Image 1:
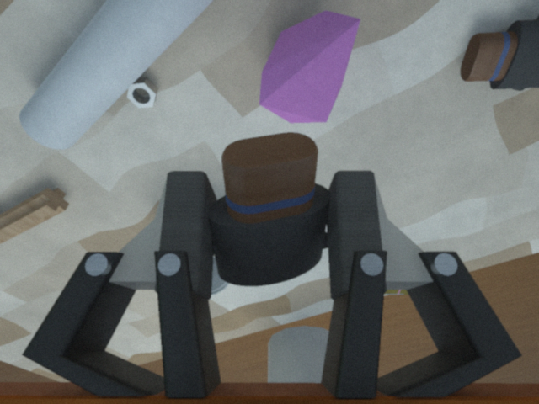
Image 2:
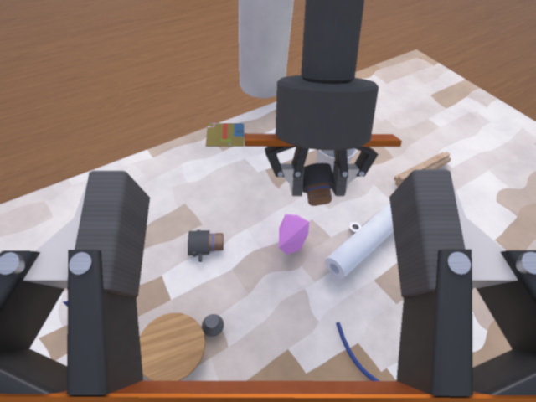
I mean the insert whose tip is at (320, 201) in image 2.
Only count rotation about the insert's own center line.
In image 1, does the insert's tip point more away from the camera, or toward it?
toward
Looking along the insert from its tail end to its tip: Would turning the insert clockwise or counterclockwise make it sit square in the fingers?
counterclockwise
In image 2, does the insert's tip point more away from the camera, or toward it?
toward
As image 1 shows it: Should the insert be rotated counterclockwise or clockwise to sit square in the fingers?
clockwise
